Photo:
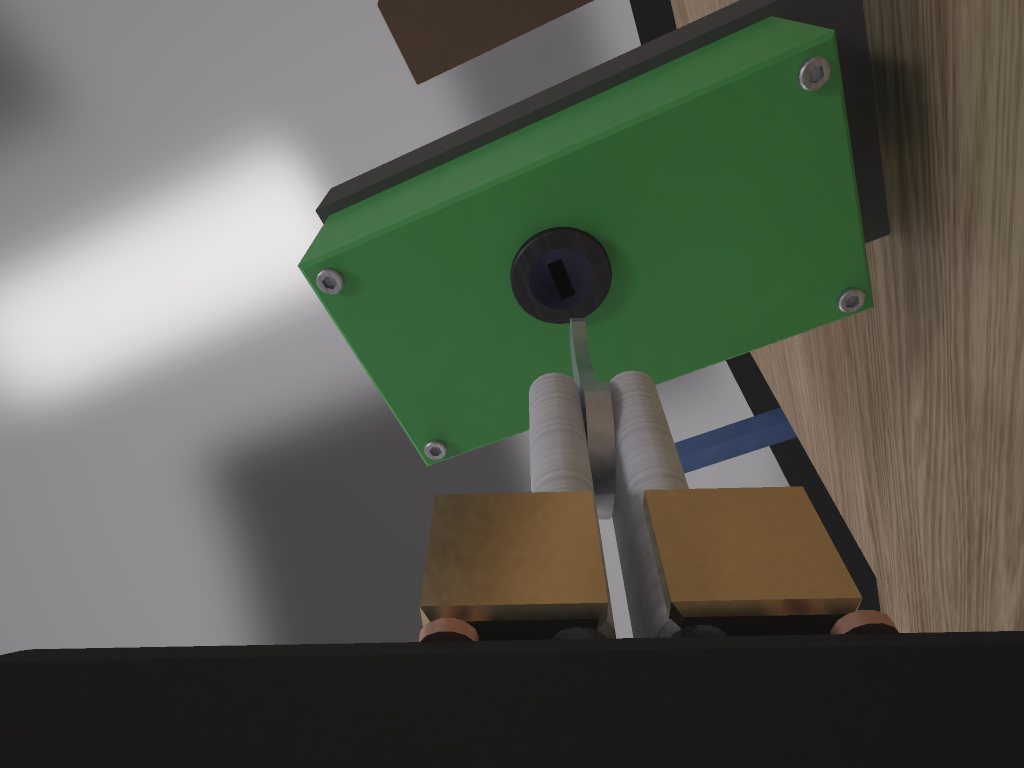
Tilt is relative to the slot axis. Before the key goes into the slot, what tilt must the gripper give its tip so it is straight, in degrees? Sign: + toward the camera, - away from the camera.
+2°

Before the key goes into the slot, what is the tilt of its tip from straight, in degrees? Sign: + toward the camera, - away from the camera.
-2°

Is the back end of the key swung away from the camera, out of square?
No

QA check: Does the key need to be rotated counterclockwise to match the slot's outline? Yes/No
Yes

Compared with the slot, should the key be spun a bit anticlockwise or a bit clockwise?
anticlockwise

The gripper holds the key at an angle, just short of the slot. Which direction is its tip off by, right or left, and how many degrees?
Right, 2 degrees

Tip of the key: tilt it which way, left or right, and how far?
2° to the left

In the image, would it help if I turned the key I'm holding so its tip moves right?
No

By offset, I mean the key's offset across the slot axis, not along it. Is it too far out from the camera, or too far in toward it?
Too far out from the camera, 3 mm.

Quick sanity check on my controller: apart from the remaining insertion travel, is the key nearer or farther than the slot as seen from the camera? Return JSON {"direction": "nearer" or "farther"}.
{"direction": "farther"}

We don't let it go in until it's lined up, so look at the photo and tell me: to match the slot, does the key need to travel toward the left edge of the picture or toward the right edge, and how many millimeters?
Toward the left edge, 1 mm
